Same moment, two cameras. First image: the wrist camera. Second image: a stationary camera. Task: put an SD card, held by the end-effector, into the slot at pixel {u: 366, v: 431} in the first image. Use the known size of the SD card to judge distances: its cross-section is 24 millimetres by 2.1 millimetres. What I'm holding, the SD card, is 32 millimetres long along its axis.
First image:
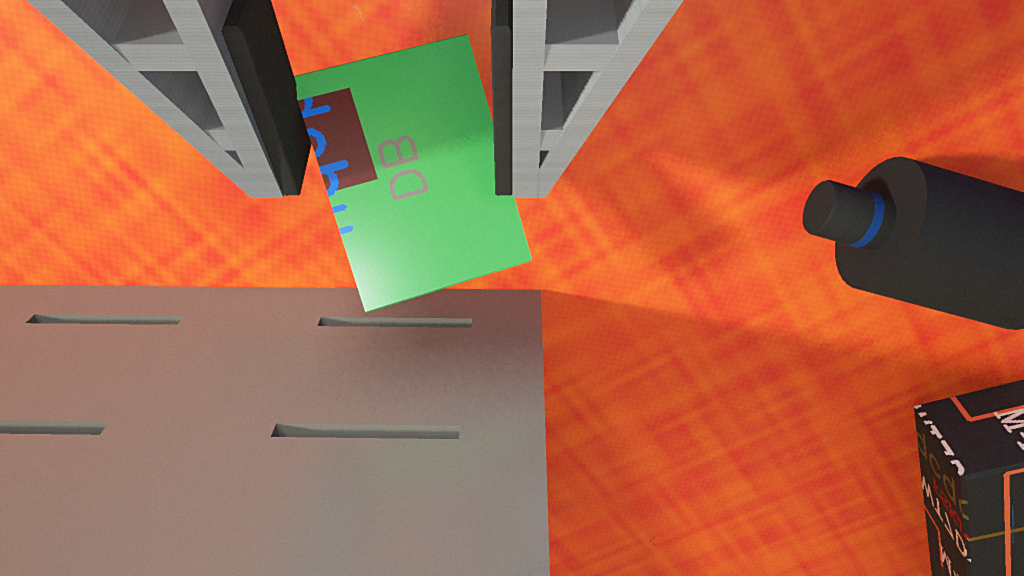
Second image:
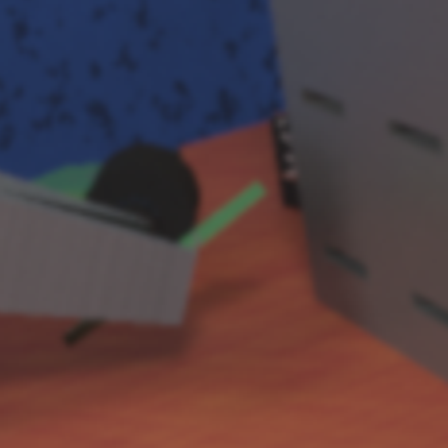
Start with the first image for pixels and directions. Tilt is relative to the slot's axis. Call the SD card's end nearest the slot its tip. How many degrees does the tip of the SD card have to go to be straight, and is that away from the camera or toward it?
27.0°, away from the camera
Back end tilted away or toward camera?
away
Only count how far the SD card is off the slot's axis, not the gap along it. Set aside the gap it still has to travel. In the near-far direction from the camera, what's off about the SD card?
It's too far from the camera.
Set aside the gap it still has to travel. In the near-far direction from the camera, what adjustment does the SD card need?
Move it nearer the camera.
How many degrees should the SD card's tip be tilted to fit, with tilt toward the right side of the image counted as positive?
-11.7°
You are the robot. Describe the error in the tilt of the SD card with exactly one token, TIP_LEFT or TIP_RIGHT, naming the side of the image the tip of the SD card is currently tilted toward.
TIP_RIGHT
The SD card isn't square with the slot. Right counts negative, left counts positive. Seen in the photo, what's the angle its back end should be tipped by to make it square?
-11.7°
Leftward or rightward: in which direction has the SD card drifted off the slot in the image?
Rightward
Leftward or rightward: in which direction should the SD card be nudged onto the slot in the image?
Leftward
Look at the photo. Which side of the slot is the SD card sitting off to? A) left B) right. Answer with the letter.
B
